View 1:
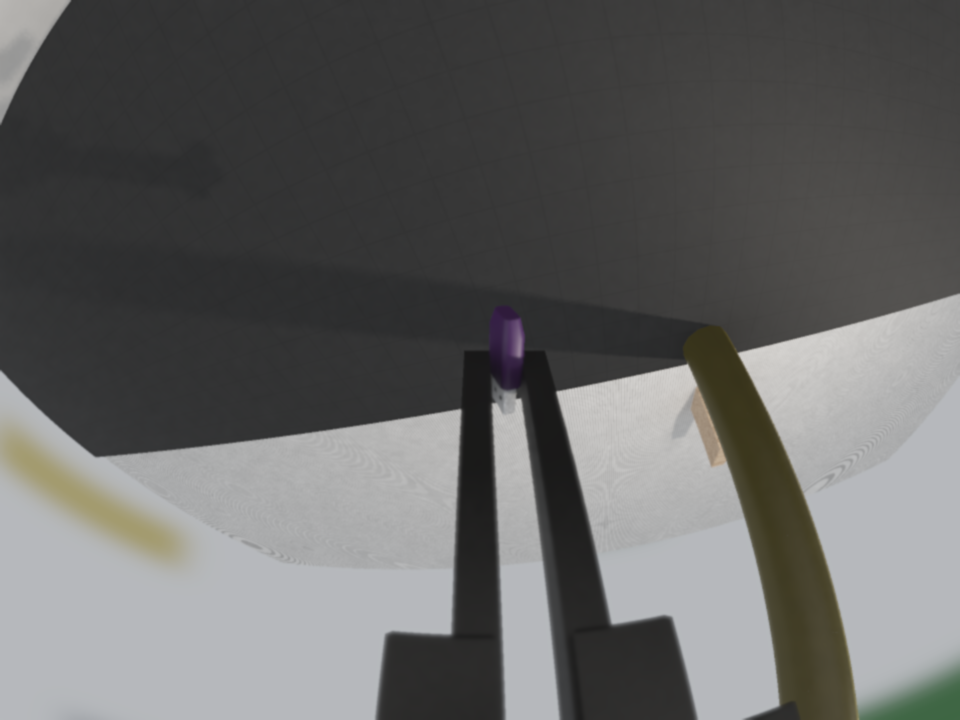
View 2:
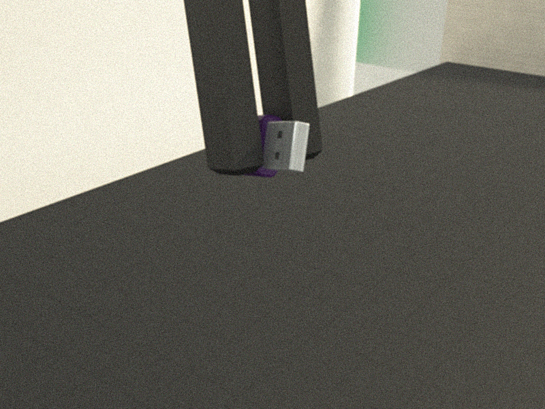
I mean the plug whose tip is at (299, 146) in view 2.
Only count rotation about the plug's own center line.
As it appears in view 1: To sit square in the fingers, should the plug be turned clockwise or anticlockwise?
Clockwise
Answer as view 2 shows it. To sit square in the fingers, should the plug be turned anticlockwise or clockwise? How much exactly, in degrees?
18 degrees anticlockwise
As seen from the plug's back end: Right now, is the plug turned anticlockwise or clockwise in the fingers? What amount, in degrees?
18 degrees anticlockwise
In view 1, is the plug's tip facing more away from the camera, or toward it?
Away
